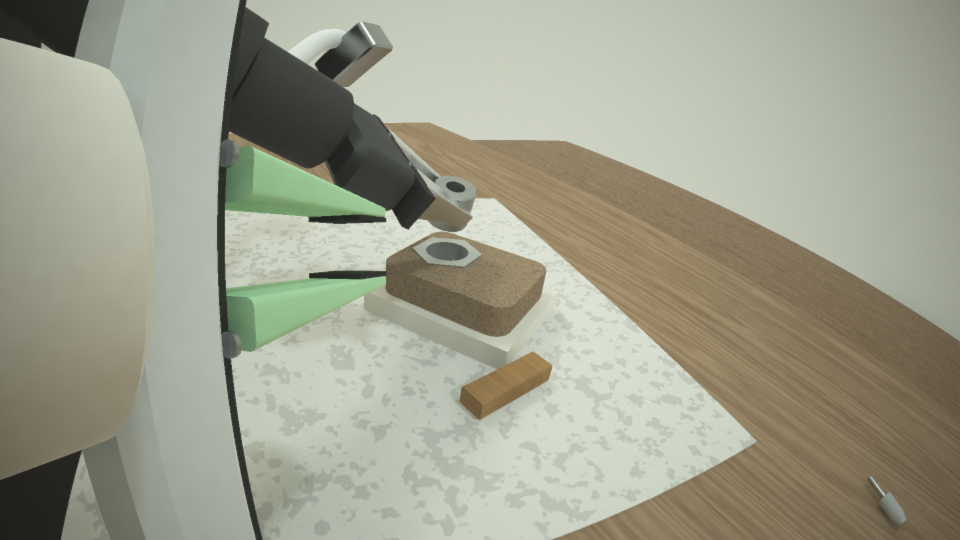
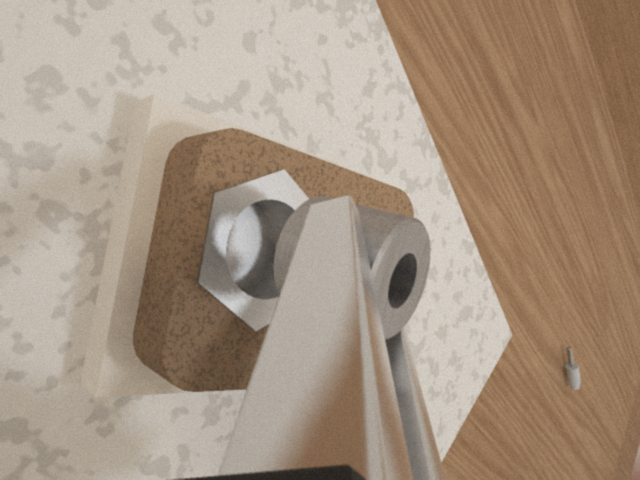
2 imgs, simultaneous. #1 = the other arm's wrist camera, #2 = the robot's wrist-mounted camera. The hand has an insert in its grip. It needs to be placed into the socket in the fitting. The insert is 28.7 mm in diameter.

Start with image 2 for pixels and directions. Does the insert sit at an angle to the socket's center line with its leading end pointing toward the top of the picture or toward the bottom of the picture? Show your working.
Leading end at (312, 251)
20 mm back along its center line: (379, 273)
If it were straight, that would be at (369, 258)
The difference has a component of 13.0 px toward the bottom of the picture
At about 4.39 px/mm, that's 13.0 / 4.39 = 3.0 mm
Its tail end leans asin(3.0 / 20) = 9° that way, so its leading end points toward the top of the picture
=> up

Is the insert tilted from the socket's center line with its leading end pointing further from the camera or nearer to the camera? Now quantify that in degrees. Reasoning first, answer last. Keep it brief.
If it were straight, the insert would be seen about 40° from end-on
It's seen about 55° from end-on
Its tail end leans 55 - 40 = 15° further from the camera, so its leading end points nearer to the camera
=> 15° nearer

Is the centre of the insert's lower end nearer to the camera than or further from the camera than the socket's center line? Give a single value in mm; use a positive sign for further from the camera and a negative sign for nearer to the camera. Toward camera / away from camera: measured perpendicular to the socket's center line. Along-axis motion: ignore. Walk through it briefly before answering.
Image 2: leading end at (312, 251), socket at (270, 249)
Image 1: leading end at (446, 218), socket at (447, 250)
Let g be the gap along the axis, d the offset away from image 2's camera, and s the offset downward in image 2
s ≈ -1.0 mm
In image 2 it looks 10.7 mm out along the axis: 0.58 g + 0.82 d + 0.01 s = 10.7
In image 1 it looks 21.9 mm out along the axis: 0.9 g - 0.2 d - 0.38 s = 21.9
Solving: g = 23.2 mm, d = -3.3 mm
=> -3.3

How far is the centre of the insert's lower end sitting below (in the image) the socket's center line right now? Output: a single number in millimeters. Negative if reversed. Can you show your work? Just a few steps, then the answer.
Leading end at (312, 251), socket at (270, 249)
Gap along the axis ≈ 23.1 mm
Pushed straight in, it lands at (261, 244)
Its miss has a component of 3.6 px toward the top of the picture
Scale that way ≈ 3.39 px/mm
Offset = 3.6 / 3.39 = 1.1 mm
=> -1.1
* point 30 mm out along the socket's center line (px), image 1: (451, 210)
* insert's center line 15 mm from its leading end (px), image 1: (451, 200)
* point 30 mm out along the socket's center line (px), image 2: (339, 259)
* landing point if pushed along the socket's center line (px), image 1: (443, 249)
